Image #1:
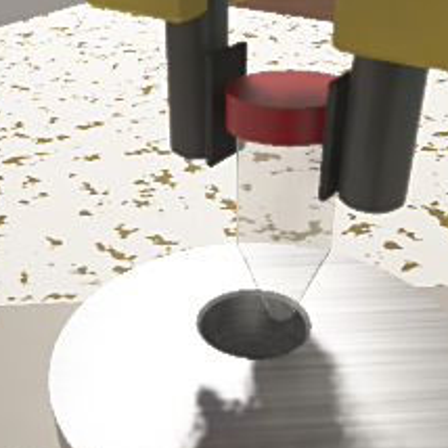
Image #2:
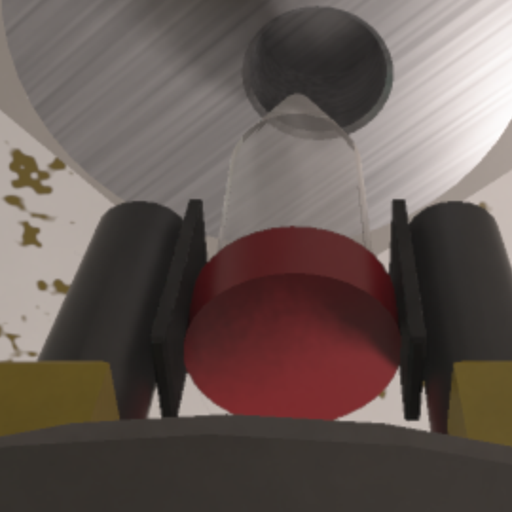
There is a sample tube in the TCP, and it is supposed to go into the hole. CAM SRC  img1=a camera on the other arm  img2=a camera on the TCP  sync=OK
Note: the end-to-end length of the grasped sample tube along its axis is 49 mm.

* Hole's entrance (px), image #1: [253, 321]
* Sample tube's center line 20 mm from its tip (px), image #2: [296, 180]
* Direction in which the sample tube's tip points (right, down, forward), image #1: [0.03, 0.84, 0.55]
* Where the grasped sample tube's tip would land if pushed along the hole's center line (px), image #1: [280, 314]
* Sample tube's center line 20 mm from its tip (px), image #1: [284, 232]
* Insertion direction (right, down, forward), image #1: [0.01, 0.81, 0.58]
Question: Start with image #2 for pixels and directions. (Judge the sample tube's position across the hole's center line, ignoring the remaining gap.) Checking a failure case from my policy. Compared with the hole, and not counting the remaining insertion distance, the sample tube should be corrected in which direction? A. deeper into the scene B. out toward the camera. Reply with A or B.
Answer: B
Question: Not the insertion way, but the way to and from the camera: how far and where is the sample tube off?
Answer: 5.8 mm too far from the camera
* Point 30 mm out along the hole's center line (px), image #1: [257, 197]
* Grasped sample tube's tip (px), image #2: [297, 106]
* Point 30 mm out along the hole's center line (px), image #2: [314, 188]
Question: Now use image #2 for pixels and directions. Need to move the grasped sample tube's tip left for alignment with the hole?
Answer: No
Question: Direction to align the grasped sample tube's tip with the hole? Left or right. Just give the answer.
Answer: Right
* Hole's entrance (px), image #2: [317, 76]
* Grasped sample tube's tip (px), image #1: [280, 313]
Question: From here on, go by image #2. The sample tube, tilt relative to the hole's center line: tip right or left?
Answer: Left
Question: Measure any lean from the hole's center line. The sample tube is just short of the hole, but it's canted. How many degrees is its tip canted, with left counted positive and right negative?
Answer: +2°
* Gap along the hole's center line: 0.2 mm
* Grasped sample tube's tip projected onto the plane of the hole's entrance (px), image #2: [297, 105]
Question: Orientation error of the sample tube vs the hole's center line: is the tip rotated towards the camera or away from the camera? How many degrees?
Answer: 1° towards
